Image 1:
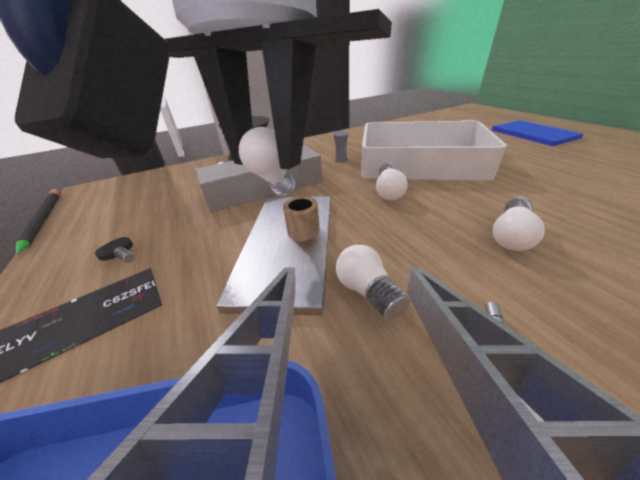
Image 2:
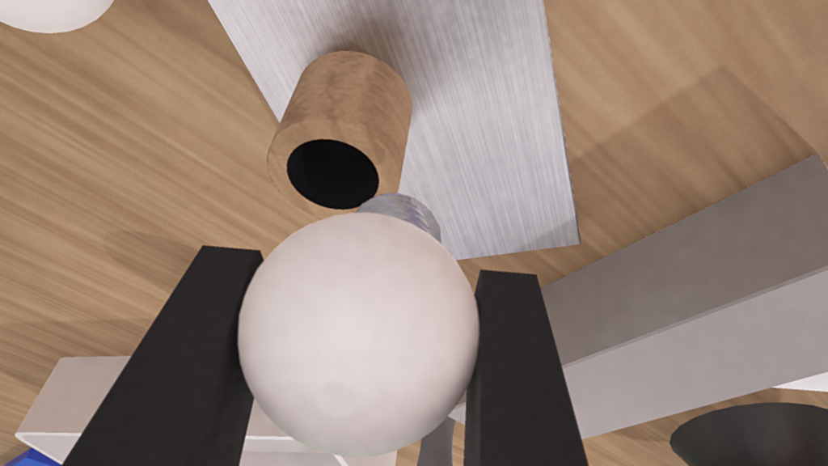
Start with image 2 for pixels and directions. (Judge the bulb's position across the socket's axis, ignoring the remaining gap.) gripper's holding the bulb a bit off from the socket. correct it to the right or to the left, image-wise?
to the left
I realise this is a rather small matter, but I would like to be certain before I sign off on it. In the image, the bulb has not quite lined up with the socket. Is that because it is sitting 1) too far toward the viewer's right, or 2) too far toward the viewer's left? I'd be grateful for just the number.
1
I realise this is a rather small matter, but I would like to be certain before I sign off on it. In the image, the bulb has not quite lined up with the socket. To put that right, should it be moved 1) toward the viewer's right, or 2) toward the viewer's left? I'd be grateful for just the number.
2
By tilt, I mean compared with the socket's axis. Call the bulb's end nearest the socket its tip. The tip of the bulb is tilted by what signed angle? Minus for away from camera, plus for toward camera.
-29°
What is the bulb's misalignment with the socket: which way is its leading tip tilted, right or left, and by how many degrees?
Right, 6 degrees
